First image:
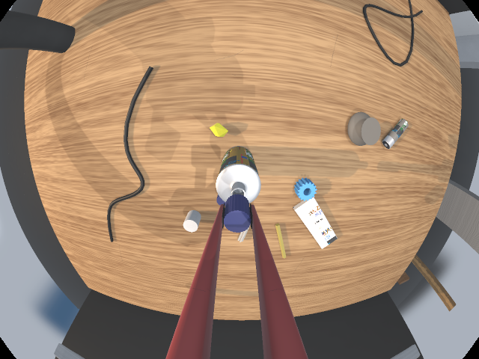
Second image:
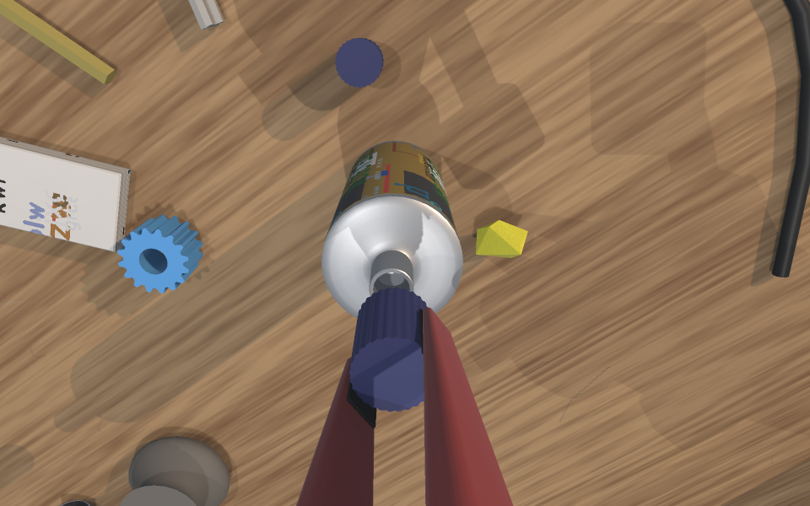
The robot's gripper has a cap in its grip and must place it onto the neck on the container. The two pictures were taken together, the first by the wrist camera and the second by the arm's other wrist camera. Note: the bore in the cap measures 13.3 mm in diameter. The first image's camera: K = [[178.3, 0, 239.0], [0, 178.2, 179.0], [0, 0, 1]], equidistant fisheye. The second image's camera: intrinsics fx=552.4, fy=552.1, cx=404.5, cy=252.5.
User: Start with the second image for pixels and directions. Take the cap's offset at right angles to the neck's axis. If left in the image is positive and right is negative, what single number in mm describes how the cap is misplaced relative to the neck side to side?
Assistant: -0.9 mm
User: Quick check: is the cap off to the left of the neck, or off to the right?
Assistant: It's off to the right.
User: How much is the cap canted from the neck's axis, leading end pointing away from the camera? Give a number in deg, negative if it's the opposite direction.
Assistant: 0
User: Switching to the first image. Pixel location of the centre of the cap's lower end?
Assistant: (237, 204)
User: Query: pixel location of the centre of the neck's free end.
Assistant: (238, 194)
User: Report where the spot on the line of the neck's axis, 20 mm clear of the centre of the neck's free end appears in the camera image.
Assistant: (238, 206)
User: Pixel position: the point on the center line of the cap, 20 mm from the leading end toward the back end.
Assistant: (237, 220)
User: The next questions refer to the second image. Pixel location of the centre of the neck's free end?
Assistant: (391, 289)
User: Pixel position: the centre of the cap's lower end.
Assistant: (394, 320)
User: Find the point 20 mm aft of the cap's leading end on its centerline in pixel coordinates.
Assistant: (393, 369)
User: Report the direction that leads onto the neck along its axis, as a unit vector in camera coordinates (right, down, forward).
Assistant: [-0.01, -0.37, 0.93]
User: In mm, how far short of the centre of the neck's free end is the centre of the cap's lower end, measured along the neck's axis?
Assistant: 17.5 mm
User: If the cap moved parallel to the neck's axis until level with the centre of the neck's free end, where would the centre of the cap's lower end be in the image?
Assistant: (395, 288)
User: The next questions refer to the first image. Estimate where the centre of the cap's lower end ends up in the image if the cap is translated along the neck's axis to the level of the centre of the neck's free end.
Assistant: (237, 194)
